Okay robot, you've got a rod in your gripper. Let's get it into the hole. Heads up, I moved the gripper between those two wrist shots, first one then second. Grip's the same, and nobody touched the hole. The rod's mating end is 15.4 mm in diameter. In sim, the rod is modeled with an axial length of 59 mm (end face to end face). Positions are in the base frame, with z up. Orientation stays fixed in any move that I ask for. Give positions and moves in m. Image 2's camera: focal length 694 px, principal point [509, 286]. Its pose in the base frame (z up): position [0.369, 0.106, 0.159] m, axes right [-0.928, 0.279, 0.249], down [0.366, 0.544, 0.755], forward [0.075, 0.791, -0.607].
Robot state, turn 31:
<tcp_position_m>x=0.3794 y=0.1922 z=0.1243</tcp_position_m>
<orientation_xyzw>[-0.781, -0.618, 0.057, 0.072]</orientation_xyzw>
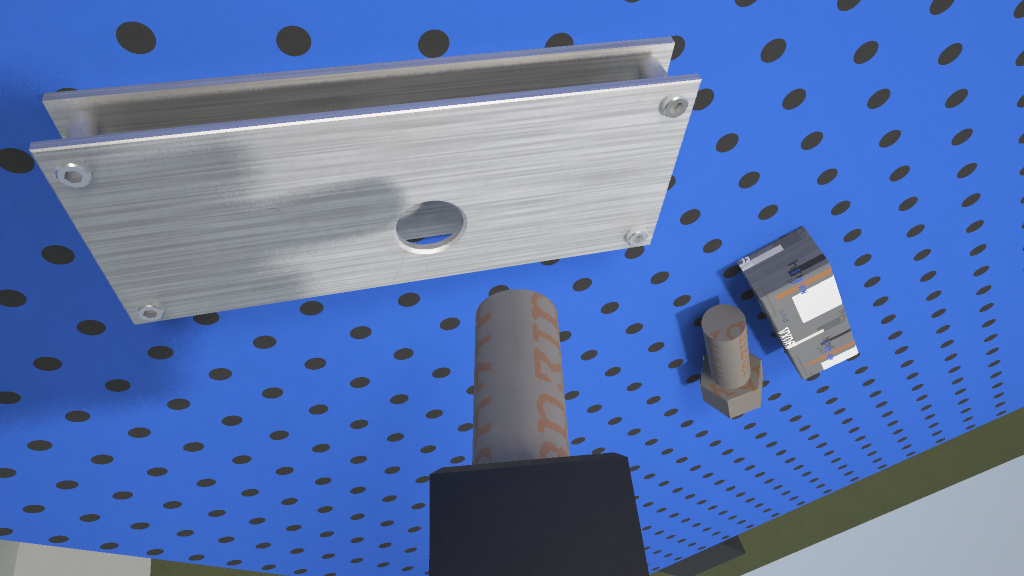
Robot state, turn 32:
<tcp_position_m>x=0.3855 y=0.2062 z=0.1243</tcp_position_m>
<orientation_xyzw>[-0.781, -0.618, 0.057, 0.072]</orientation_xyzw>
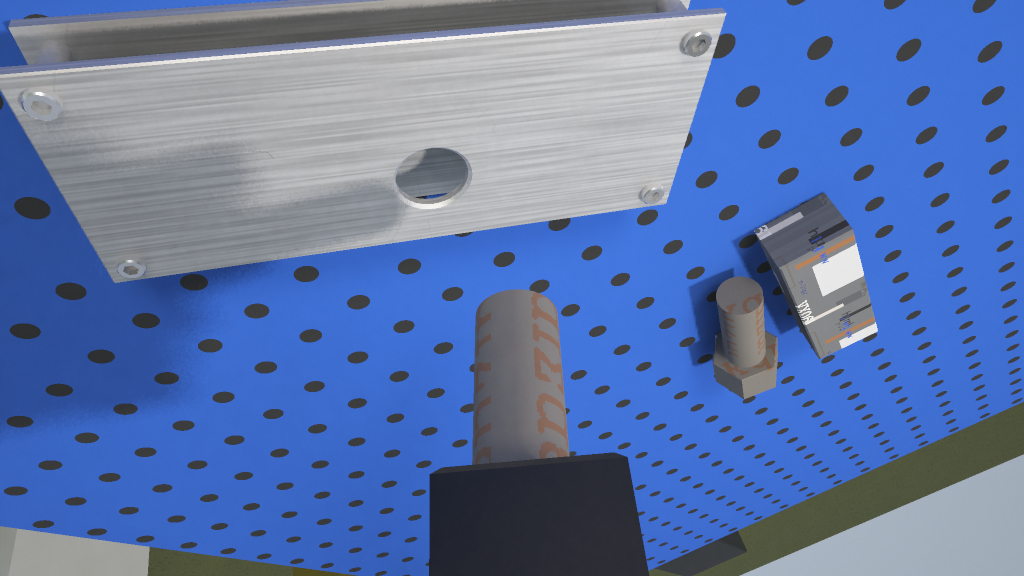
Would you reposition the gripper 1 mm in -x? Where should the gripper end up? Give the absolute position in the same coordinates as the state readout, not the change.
x=0.3845 y=0.2062 z=0.1243
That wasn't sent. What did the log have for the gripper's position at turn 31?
x=0.3794 y=0.1922 z=0.1243
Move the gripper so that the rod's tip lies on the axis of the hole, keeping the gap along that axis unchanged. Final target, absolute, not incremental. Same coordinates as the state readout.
x=0.3936 y=0.2044 z=0.1243
